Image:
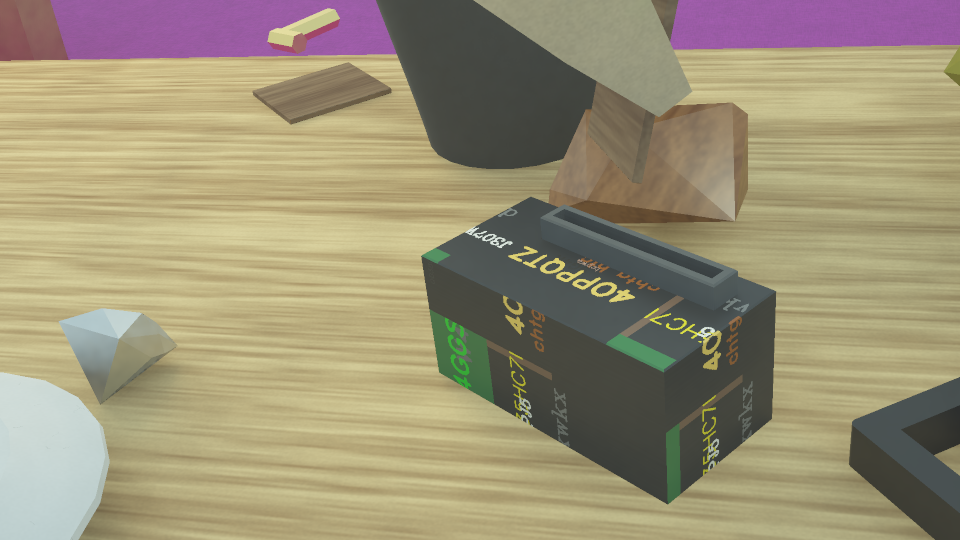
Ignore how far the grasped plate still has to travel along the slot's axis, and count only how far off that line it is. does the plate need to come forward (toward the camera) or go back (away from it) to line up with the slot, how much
forward, 3 mm
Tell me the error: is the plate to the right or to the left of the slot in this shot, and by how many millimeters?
To the left, 4 millimeters
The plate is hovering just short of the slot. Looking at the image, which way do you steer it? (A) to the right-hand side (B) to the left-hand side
A
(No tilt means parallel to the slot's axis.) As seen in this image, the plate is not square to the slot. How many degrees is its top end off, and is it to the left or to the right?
13.3 degrees, to the right
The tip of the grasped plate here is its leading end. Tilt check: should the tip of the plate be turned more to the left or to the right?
right
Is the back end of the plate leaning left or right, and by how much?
Right, 13.3°
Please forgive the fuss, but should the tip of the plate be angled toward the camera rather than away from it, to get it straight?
No
